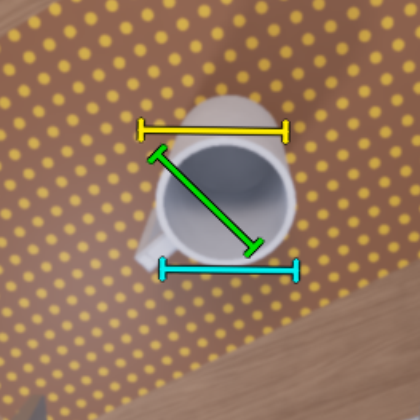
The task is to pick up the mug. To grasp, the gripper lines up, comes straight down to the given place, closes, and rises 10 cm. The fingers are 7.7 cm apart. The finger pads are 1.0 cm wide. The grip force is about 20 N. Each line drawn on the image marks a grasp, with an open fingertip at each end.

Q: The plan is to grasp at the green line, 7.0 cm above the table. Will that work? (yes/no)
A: yes
